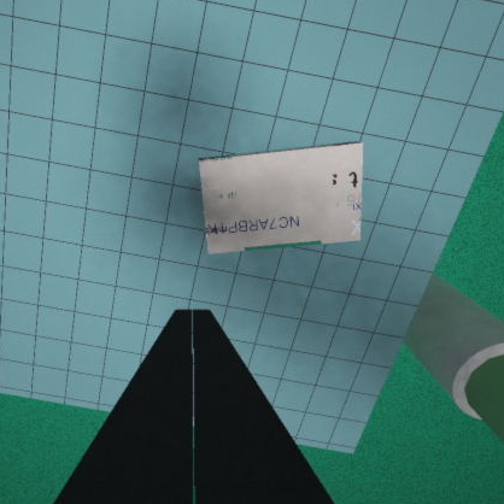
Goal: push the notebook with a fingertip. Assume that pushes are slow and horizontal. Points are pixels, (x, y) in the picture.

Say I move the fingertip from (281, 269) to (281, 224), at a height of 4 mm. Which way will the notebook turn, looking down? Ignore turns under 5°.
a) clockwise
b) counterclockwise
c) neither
c
